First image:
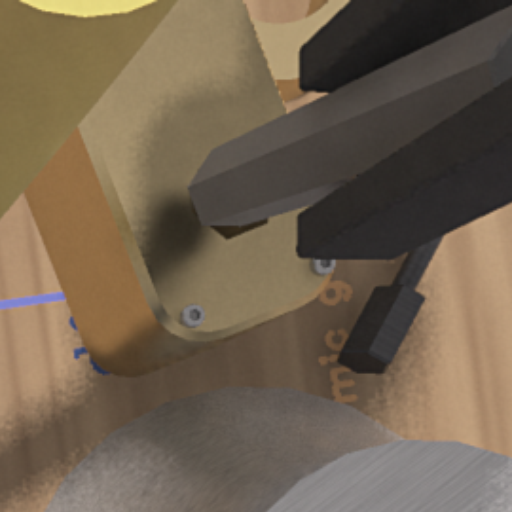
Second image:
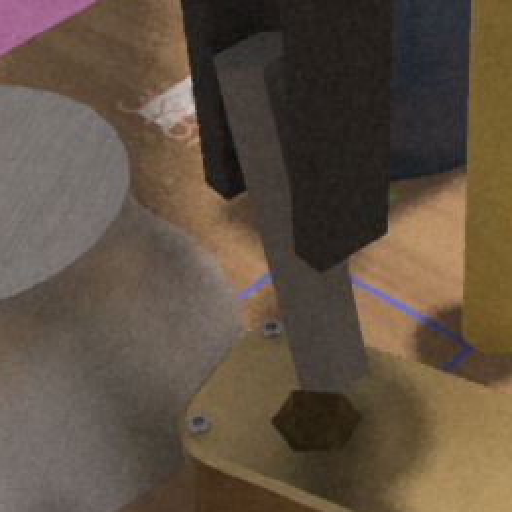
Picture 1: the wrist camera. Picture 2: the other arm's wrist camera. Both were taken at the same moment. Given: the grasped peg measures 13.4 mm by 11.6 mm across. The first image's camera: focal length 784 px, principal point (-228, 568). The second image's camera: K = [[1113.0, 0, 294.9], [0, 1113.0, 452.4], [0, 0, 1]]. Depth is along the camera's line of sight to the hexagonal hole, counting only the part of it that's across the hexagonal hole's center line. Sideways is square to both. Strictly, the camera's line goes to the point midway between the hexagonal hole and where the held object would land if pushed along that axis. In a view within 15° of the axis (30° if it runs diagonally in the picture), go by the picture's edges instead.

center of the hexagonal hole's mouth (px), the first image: (233, 195)
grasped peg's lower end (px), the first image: (225, 188)
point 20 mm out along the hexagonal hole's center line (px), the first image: (313, 134)
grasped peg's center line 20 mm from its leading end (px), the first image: (309, 156)
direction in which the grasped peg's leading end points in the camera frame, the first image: [-0.04, -0.24, 0.97]
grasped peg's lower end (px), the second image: (332, 370)
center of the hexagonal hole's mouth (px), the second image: (316, 419)
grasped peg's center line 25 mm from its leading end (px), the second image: (301, 240)
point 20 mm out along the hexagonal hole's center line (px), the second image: (312, 334)
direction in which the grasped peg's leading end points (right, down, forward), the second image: [0.21, 0.73, 0.65]
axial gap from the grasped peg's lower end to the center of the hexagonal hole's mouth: 6.6 mm
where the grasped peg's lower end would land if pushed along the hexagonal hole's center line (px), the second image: (333, 397)
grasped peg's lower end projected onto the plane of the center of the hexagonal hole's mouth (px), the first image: (202, 206)
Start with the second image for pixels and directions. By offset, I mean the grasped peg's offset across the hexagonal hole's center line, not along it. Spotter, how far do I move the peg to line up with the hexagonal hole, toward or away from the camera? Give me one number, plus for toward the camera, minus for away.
+4.8 mm
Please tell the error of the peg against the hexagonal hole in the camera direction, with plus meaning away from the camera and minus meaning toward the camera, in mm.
+4.8 mm
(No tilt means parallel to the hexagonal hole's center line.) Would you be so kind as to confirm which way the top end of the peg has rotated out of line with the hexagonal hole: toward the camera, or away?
Away
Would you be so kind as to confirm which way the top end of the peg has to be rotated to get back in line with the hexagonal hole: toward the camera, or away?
Toward
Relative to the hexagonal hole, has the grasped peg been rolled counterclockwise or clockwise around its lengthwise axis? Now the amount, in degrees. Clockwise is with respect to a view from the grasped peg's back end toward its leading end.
22° clockwise
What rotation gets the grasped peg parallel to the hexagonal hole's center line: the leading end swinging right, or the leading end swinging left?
left
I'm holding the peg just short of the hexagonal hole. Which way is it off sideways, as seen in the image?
Right.
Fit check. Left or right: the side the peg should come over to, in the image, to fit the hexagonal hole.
Left
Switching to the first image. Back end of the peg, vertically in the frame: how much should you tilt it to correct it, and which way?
11°, up
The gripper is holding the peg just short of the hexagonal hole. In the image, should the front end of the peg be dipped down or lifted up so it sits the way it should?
down
